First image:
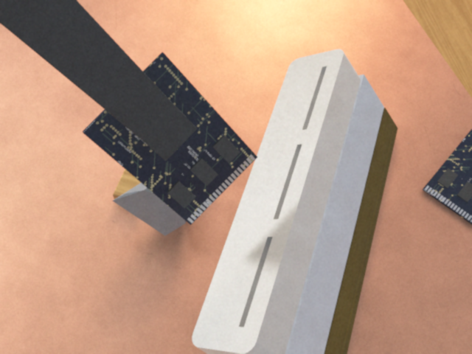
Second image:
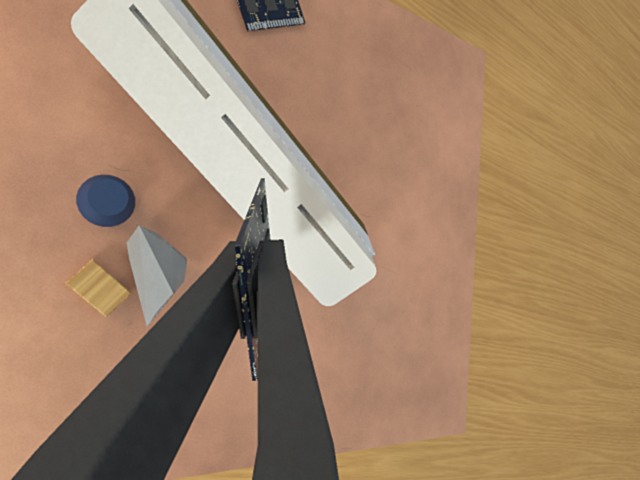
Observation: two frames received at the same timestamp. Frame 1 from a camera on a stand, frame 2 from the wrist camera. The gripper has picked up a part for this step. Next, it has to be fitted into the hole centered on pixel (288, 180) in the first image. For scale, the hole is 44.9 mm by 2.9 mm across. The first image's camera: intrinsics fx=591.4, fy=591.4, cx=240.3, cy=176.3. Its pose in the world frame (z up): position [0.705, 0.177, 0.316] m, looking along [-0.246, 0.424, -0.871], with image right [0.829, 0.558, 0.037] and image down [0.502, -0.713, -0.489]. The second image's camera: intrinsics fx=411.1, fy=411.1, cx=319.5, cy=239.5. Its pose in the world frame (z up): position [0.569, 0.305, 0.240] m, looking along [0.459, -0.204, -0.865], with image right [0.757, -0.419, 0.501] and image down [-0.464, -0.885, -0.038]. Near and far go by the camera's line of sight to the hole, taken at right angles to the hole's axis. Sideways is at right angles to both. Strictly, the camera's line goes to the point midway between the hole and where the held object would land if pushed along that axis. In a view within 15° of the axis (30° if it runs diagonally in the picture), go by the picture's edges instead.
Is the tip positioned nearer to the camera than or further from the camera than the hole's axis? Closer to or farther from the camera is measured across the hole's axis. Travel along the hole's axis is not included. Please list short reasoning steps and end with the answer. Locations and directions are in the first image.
The first image: tip at x=223, y=190, hole at x=288, y=180
The second image: tip at x=267, y=227, hole at x=256, y=154
Let g be the gap along the axis, d the offset away from the first image's camera, and s the offset to the right in the first image
s ≈ -25.5 mm
In the first image it looks 16.0 mm out along the axis: 0.74 g + 0.67 d + 0.04 s = 16.0
In the second image it looks 19.2 mm across the axis (right is positive): -0.85 d - 0.52 s = 19.2
Solving: g = 29.3 mm, d = -7.0 mm
Answer: Nearer
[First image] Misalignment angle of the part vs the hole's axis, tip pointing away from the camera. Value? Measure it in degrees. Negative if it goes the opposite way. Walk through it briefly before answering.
Tip at x=223, y=190
30 mm back along its center line: x=184, y=151
If it were straight, that would be at x=184, y=151
The difference has a component of 0.0 px nearer to the camera
At about 1.29 px/mm, that's 0.0 / 1.29 = 0.0 mm
Its rear end leans asin(0.0 / 30) = 0° that way
Answer: 0
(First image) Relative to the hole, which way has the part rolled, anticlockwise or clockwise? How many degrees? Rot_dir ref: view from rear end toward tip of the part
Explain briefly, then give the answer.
Across its tip, its midline runs from x=190, y=224 to x=256, y=157
Matched to the hole, that would run from x=208, y=231 to x=238, y=152
So it's rolled about 36° clockwise
Answer: 36 degrees clockwise
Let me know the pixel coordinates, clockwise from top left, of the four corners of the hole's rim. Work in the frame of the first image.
x=297, y=144, x=302, y=144, x=278, y=219, x=273, y=219
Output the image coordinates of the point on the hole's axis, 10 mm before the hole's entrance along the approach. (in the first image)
x=278, y=169
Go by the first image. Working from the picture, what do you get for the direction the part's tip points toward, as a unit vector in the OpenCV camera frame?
[0.54, 0.56, 0.63]
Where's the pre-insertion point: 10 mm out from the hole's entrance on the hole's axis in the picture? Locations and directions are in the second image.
x=253, y=158
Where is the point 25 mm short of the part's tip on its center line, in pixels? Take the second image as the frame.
x=262, y=251
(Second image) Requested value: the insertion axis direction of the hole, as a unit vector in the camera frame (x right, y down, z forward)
[-0.03, -0.39, 0.92]
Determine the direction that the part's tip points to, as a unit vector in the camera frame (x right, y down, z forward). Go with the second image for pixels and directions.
[-0.03, -0.39, 0.92]
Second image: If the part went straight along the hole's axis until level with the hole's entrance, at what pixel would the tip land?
x=272, y=206
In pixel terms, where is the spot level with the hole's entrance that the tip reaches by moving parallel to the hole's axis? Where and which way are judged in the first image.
x=257, y=223
